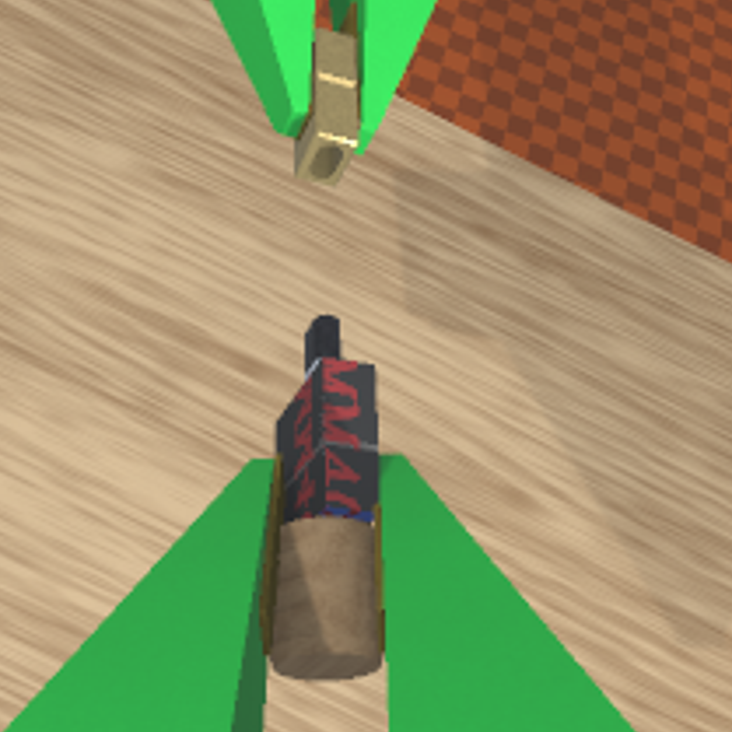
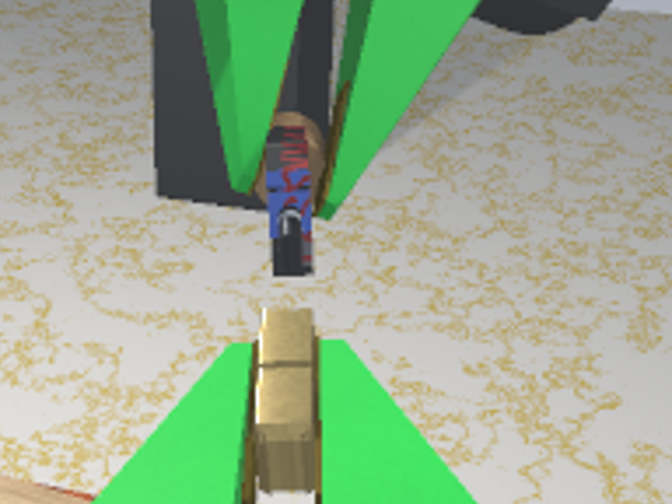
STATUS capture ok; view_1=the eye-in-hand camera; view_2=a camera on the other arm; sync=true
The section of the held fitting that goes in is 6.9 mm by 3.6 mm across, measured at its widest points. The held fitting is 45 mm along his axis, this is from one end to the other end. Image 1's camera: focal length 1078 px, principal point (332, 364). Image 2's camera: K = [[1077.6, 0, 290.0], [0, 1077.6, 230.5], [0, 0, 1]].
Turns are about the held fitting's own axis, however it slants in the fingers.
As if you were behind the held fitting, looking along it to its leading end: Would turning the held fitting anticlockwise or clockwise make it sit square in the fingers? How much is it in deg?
23° anticlockwise
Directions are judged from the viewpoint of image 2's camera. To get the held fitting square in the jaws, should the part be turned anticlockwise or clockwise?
Clockwise
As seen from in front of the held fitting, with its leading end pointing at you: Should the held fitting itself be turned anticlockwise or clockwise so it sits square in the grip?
Clockwise
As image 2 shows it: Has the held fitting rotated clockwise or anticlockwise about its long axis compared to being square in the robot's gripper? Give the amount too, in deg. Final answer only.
23° anticlockwise
